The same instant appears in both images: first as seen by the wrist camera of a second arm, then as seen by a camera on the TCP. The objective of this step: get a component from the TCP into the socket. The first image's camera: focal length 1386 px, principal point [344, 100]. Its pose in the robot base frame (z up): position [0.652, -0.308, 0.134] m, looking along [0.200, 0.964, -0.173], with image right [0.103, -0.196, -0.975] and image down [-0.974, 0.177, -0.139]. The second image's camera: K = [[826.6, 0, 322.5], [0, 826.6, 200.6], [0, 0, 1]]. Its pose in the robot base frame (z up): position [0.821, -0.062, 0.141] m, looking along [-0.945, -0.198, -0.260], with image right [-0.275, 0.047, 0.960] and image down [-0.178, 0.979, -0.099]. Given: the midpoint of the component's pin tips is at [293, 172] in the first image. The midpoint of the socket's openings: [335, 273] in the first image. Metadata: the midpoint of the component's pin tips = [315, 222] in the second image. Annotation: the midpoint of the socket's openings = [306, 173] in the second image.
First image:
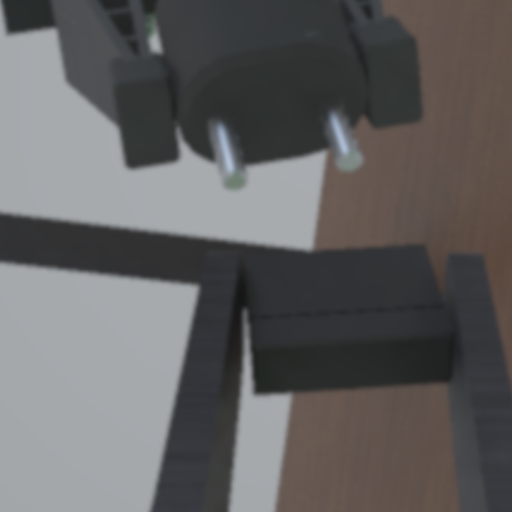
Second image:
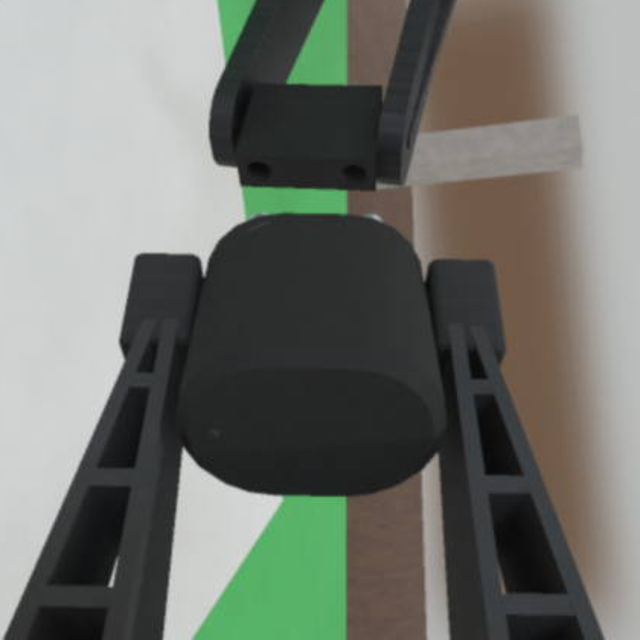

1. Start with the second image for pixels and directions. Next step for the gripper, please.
Tilt the component's tail end 4° left and 15° to the far side, pivoting on its tip. Roll it 3° counterclockwise, as seen from its tail end. Move the component 3.3 mm left and 7.7 mm to the far side. Then push it straight in.
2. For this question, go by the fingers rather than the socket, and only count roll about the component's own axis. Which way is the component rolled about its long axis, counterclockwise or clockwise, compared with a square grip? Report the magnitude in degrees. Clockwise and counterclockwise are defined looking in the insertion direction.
0°
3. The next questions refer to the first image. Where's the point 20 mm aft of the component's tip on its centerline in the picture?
[270, 98]
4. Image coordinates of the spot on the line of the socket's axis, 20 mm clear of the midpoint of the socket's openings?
[322, 209]
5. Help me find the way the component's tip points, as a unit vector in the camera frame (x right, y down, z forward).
[0.22, 0.61, -0.76]
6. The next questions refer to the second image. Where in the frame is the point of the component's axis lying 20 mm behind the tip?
[314, 291]
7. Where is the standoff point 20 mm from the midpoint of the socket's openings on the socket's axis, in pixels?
[292, 248]
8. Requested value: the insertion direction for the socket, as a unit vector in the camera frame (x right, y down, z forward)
[0.11, -0.70, 0.71]
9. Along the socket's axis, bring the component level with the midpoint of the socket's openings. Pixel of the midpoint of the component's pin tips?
[327, 147]
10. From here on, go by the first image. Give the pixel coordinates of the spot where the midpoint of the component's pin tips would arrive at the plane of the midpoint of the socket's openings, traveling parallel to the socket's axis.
[303, 235]
